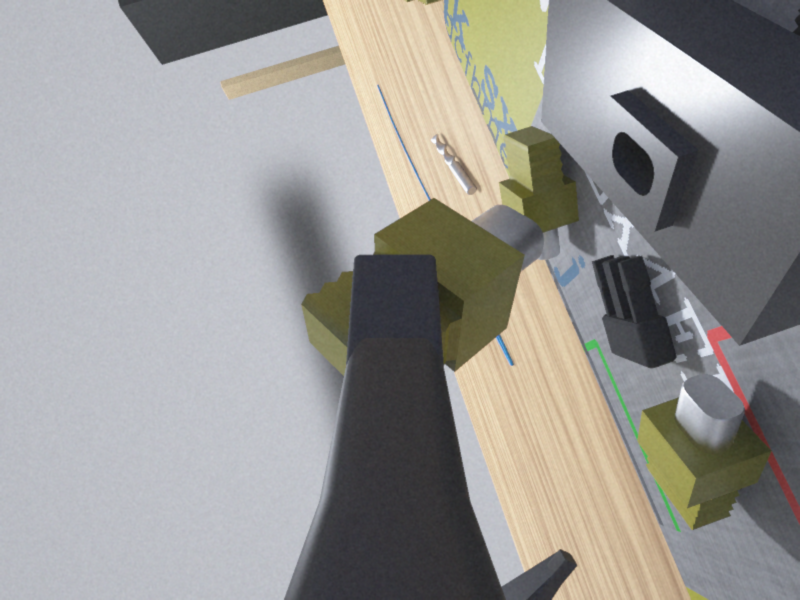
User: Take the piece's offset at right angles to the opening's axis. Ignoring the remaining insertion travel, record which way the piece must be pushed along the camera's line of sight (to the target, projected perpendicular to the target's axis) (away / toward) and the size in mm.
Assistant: Toward, 1.6 mm
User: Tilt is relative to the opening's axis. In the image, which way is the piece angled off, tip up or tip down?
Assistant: Tip up
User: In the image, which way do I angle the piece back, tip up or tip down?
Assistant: Tip down
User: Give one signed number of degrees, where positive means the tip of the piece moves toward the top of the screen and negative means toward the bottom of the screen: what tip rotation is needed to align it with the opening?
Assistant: -13.0
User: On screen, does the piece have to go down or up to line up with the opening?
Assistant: Up
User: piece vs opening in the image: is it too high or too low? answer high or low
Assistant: low
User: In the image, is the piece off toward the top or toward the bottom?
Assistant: Bottom
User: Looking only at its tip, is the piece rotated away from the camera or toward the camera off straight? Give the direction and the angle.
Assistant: Away from the camera, 25.2°
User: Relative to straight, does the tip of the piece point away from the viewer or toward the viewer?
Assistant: away
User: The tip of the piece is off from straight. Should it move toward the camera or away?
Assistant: toward
